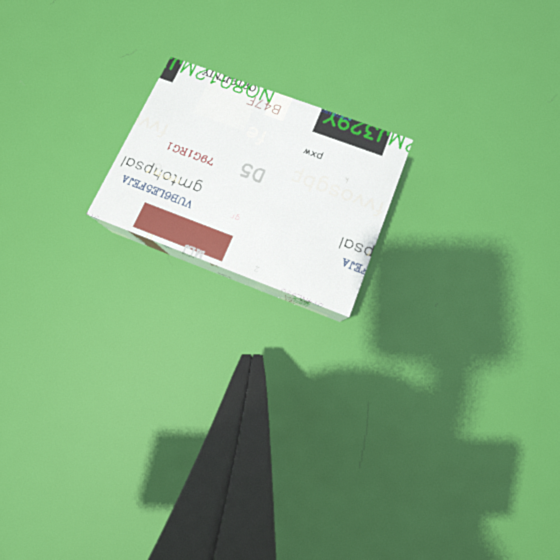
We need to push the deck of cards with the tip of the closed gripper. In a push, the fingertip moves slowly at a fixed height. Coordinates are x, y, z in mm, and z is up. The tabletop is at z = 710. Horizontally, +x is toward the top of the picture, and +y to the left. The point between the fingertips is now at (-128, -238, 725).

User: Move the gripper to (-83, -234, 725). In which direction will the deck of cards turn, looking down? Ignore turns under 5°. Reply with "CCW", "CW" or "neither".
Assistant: neither

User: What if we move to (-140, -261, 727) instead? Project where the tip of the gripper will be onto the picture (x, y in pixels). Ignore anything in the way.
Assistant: (320, 408)

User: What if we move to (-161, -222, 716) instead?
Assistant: (206, 467)
